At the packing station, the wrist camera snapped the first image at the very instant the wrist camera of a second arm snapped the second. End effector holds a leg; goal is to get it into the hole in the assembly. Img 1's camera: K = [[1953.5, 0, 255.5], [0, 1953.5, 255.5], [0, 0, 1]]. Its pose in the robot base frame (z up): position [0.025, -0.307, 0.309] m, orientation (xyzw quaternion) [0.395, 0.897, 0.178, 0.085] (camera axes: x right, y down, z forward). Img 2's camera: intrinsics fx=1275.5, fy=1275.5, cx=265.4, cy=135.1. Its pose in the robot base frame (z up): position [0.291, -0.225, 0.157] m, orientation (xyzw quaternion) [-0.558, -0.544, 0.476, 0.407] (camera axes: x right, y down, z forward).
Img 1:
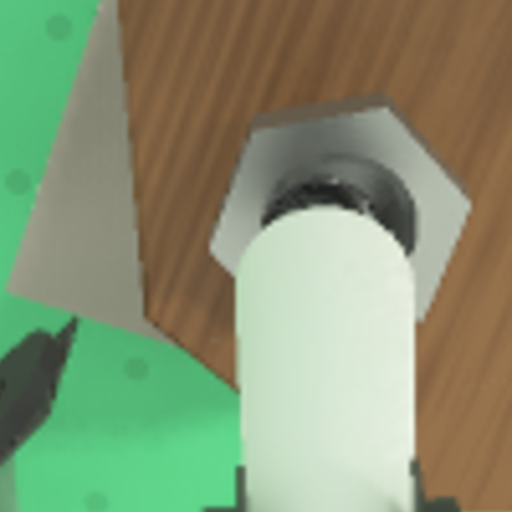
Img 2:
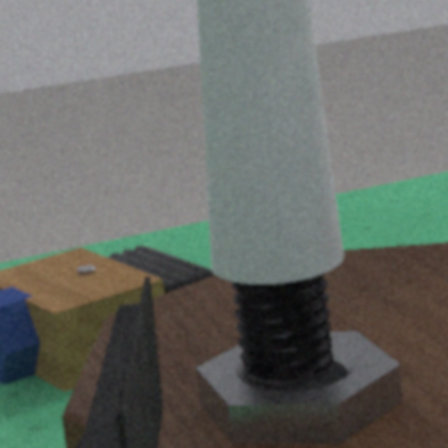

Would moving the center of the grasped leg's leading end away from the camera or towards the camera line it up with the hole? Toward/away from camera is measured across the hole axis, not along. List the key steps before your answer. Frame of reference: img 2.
Img 2: leading end at (288, 369), hole at (296, 366)
Img 1: leading end at (322, 231), hole at (339, 227)
Let g be the gap along the axis, d the offset away from img 2's camera, and s the offset to the right in img 2
s ≈ -1.5 mm
In img 2 it looks -0.5 mm out along the axis: 0.92 g + 0.39 d = -0.5
In img 1 it looks 0.3 mm out along the axis: 0.37 g - 0.67 d + 0.64 s = 0.3
Solving: g = 0.2 mm, d = -1.8 mm
Answer: Away
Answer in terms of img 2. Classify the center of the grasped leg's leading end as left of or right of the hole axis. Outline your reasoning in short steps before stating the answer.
Leading end at (288, 369), hole at (296, 366)
Gap along the axis ≈ 0.2 mm
Pushed straight in, it lands at (288, 370)
Its miss has a component of 9.0 px left
Scale that way ≈ 5.97 px/mm
Offset = 9.0 / 5.97 = 1.5 mm
Answer: Left
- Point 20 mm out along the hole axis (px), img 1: (344, 289)
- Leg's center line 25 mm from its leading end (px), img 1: (324, 310)
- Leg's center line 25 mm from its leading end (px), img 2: (274, 226)
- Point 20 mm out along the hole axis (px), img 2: (286, 252)
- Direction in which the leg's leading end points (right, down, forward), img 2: [0.09, 0.97, 0.22]
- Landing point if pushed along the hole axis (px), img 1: (322, 230)
